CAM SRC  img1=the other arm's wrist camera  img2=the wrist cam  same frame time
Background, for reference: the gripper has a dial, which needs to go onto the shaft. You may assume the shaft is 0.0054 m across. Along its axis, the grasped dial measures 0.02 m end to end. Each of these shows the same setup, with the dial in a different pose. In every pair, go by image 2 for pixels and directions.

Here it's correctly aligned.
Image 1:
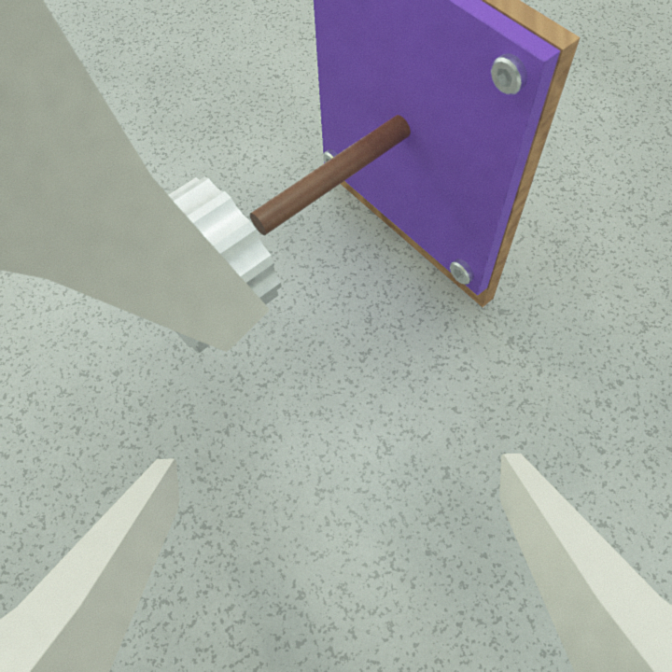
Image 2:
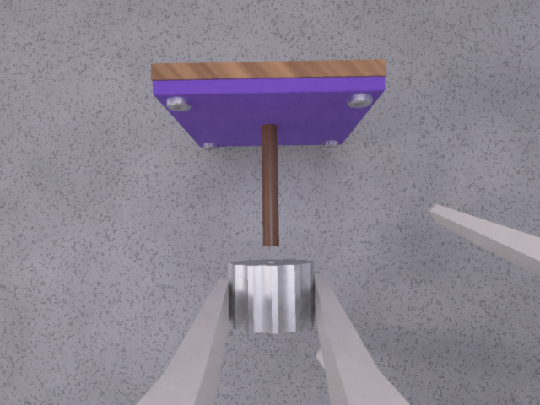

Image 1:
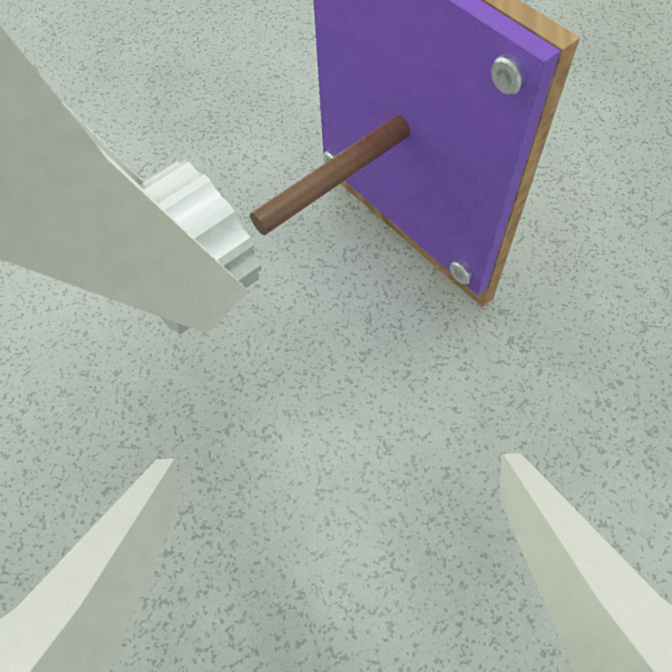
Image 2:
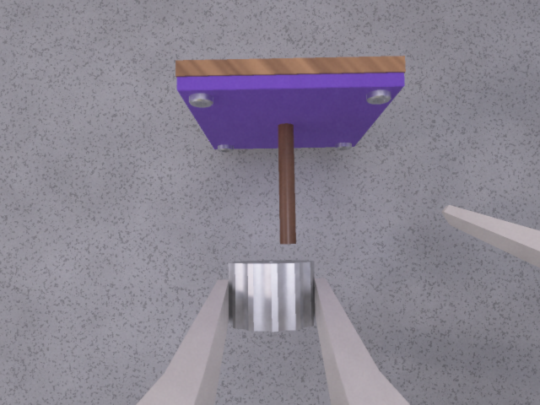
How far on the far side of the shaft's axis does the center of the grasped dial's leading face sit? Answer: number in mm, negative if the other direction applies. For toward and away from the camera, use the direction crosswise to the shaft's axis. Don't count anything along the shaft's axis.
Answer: 0
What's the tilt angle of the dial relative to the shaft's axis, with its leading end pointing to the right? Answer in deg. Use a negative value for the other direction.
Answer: 0
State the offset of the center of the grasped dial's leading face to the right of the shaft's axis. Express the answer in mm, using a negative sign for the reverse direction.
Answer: -6
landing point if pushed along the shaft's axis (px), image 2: [271, 244]
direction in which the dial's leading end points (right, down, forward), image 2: [-0.02, -1.00, 0.10]
